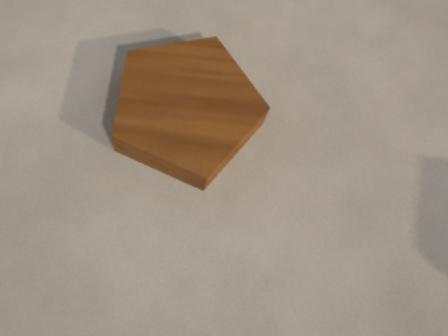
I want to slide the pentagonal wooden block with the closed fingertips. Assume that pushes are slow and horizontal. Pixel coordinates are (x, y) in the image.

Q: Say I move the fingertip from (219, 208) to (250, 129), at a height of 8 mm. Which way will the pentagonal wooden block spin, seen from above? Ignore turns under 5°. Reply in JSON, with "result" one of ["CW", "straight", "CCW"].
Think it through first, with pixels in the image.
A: In the image, it goes mostly up.
The center of mass is at (185, 107).
The push's line passes right of the center of mass.
Pushing up, right of the center of mass, turns it counterclockwise.
Answer: {"result": "CCW"}
